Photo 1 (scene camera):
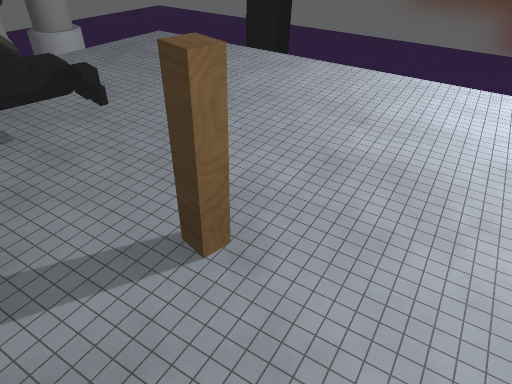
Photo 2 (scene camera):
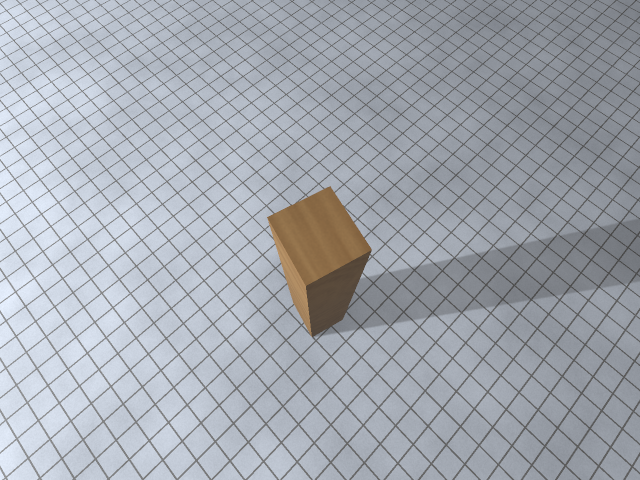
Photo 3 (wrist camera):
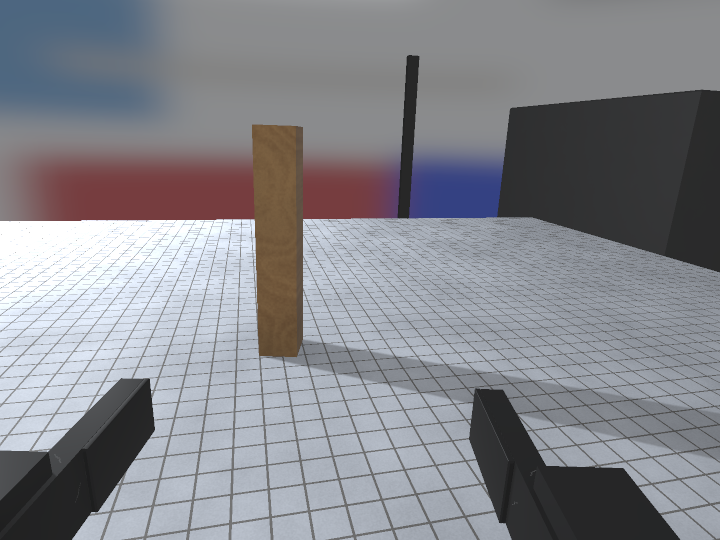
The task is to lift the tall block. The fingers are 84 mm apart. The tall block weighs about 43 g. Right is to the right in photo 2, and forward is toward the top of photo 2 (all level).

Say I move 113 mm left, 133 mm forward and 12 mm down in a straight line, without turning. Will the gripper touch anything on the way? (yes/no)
no
